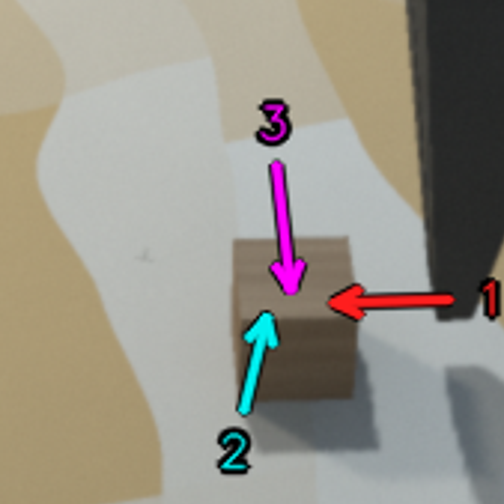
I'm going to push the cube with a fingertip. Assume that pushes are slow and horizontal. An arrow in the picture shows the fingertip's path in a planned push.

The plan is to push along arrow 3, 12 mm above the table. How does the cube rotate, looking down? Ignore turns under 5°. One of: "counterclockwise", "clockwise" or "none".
none
